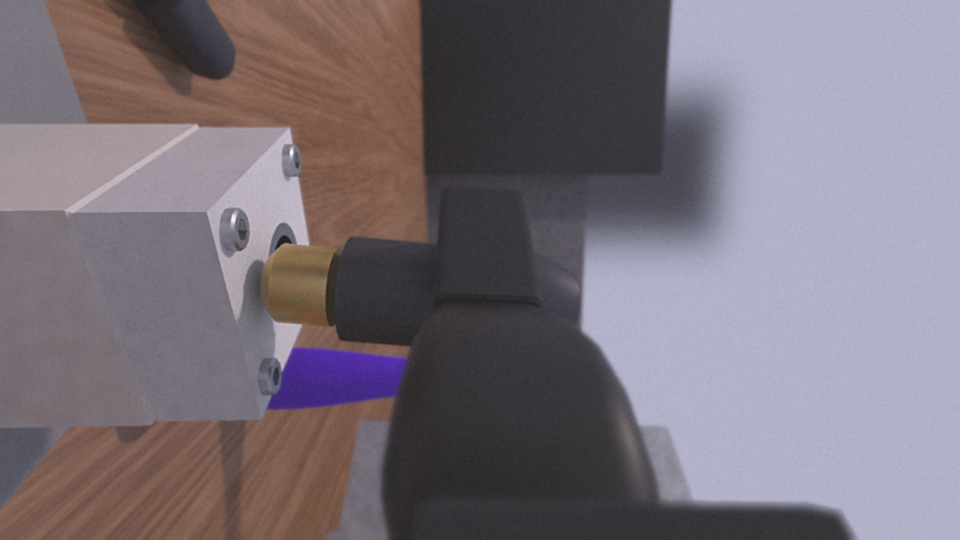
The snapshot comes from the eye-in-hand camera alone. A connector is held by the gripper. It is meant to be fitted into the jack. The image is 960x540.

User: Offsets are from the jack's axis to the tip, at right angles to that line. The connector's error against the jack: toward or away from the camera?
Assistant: Toward

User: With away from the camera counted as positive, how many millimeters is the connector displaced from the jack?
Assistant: -14 mm

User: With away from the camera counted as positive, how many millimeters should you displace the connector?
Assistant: 14 mm

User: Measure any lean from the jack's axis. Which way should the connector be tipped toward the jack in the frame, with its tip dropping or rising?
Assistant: dropping

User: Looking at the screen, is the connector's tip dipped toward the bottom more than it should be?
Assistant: No

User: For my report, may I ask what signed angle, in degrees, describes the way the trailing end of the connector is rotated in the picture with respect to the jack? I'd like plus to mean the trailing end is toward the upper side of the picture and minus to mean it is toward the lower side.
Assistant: -5°

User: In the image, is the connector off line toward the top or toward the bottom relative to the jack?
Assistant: Toward the bottom

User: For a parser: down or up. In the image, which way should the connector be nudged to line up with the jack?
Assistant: up
